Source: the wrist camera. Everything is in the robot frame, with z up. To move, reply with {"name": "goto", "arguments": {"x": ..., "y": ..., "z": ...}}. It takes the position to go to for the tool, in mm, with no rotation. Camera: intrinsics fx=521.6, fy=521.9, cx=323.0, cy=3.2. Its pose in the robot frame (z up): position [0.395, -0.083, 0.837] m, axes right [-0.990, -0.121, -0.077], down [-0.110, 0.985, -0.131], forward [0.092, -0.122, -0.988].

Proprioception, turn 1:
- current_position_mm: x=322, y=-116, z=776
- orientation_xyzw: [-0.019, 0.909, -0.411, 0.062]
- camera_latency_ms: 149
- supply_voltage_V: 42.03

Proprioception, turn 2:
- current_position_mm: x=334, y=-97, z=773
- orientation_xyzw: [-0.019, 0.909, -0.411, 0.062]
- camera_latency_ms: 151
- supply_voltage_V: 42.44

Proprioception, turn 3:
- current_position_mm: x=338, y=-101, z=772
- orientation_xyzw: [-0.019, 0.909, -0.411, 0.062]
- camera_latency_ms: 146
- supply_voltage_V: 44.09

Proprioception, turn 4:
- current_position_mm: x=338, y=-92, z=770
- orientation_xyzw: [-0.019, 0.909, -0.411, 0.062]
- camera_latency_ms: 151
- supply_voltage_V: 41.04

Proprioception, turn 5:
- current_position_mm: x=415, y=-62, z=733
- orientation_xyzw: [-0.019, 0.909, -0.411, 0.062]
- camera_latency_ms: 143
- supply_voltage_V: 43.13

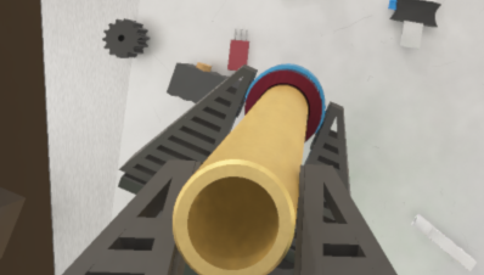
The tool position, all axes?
x=415, y=-62, z=733
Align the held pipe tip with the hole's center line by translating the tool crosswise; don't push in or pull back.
{"name": "goto", "arguments": {"x": 415, "y": -62, "z": 733}}
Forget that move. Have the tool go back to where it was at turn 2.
{"name": "goto", "arguments": {"x": 334, "y": -97, "z": 773}}
